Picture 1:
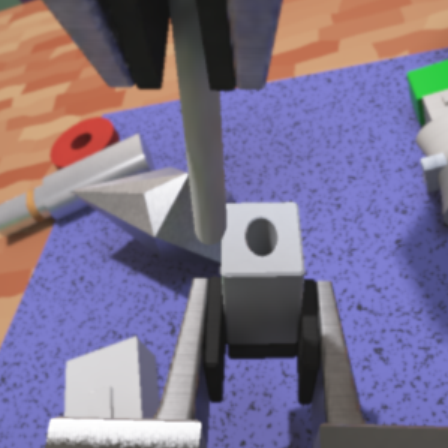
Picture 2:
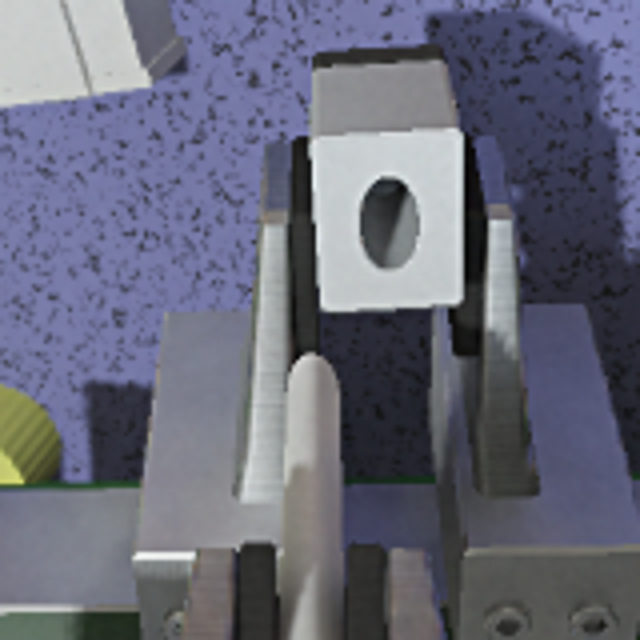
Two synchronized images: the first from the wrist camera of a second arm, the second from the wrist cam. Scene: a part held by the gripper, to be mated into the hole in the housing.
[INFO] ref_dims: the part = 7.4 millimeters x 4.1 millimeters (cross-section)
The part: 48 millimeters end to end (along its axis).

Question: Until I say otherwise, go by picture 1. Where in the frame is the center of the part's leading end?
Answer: [211, 225]
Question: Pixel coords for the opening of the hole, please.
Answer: [261, 235]
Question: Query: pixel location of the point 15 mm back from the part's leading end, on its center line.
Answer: [202, 126]
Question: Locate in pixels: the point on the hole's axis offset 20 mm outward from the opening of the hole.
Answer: [262, 125]
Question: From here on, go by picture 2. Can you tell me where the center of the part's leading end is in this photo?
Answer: [313, 394]
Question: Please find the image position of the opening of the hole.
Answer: [389, 225]
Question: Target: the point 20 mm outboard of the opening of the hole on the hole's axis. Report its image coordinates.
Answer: [400, 339]
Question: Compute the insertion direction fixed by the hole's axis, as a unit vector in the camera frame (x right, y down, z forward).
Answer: [0.02, -0.54, 0.84]
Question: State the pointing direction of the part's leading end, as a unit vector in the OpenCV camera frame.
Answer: [0.02, -0.54, 0.84]
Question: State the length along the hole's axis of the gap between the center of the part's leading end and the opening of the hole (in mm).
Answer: 11.3
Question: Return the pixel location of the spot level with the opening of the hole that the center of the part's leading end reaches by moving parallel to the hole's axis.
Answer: [313, 328]
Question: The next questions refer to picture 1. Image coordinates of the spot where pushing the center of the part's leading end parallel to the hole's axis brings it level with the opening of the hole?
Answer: [216, 281]
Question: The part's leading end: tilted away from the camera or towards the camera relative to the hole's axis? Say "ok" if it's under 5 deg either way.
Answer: ok
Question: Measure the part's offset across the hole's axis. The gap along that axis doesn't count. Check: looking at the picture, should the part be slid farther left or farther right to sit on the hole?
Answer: Farther right
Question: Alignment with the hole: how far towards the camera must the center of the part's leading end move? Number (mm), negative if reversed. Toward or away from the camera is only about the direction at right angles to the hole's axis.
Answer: -8.8
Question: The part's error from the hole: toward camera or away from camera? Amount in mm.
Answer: Toward camera, 8.8 mm.
